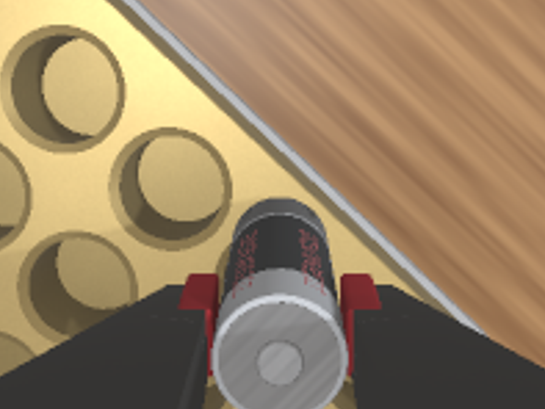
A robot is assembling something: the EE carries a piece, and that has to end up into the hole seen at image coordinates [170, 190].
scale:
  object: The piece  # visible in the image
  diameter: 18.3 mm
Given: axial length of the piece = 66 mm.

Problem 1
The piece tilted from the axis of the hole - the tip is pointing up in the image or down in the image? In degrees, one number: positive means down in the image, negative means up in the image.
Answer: -4
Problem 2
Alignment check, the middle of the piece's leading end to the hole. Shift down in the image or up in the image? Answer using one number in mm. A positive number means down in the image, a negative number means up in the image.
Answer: -10.0
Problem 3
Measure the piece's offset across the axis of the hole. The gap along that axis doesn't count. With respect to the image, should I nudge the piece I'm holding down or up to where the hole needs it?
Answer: up
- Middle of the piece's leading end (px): (279, 243)
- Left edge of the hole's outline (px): (117, 189)
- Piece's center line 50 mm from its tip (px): (279, 325)
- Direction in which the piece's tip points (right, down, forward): [-0.01, -0.31, 0.95]
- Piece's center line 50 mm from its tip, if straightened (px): (274, 300)
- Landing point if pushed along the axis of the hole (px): (279, 241)
